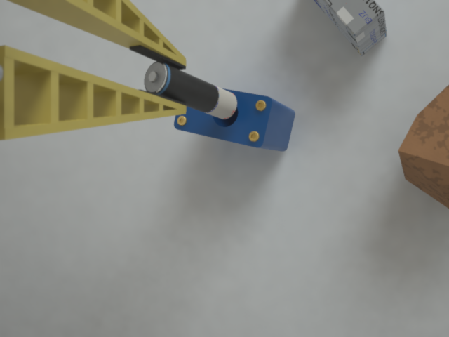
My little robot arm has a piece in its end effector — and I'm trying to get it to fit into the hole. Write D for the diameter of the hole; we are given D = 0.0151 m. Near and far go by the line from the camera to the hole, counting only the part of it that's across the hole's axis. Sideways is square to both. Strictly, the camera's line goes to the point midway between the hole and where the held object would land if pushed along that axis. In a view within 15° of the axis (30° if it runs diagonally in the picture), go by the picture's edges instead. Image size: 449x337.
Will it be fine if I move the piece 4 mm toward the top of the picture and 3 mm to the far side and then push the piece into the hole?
No. That move goes the wrong way. Tilt the piece's rear end 17 deg to the near side, pivoting on its tip. Shift the piece 4 mm toward the bottom of the picture and 3 mm to the far side. Then slide it straight in.
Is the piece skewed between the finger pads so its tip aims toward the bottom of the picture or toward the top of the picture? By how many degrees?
Down, 7 deg
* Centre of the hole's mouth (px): [225, 113]
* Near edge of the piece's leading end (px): [236, 108]
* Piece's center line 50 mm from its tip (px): [154, 77]
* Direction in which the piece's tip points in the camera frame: [0.62, 0.12, 0.78]
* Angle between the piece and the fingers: 17 deg
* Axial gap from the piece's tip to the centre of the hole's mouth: 9 mm
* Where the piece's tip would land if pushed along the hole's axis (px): [232, 108]
